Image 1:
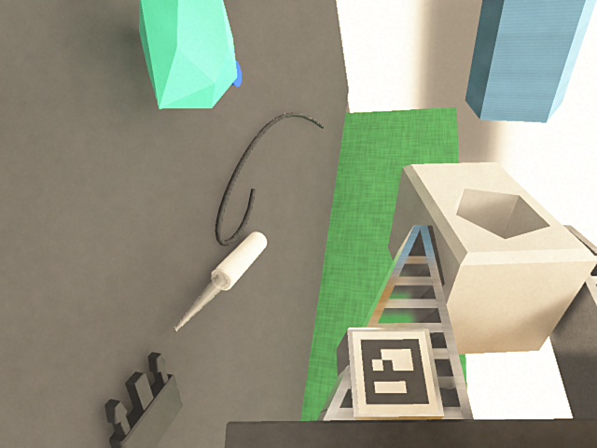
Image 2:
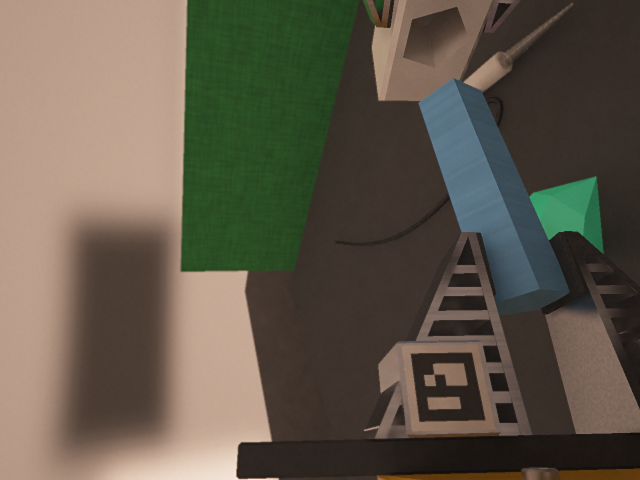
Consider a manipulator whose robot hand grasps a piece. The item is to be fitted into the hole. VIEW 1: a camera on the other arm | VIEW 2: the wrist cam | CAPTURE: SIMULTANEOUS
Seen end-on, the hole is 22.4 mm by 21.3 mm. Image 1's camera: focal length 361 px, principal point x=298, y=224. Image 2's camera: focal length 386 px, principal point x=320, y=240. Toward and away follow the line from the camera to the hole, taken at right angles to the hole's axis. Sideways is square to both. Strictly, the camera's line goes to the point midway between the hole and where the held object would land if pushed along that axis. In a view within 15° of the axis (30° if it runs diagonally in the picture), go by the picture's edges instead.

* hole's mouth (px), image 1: x=496, y=210
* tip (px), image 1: x=511, y=107
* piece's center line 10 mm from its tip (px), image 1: x=523, y=59
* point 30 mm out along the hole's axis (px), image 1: x=544, y=87
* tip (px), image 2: x=448, y=104
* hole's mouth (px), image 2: x=435, y=39
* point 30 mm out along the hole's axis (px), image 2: x=451, y=103
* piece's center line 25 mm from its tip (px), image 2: x=471, y=165
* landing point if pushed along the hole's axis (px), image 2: x=435, y=54
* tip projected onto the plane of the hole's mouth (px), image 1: x=479, y=199
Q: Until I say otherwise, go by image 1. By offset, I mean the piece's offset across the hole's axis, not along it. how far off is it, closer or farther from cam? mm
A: farther, 4 mm
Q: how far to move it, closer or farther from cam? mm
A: closer, 4 mm
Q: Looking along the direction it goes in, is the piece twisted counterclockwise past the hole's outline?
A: Yes.
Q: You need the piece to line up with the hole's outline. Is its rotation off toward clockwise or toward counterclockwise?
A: It's off toward counterclockwise.
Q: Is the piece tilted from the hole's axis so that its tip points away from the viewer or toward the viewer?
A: away
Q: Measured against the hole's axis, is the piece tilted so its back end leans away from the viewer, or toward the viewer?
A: toward
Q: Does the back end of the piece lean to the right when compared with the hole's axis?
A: no
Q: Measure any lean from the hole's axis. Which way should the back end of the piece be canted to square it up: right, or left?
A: It should be canted right.
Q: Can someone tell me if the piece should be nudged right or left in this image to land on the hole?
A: It should be nudged right.
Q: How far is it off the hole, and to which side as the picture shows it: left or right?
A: 5 mm to the left
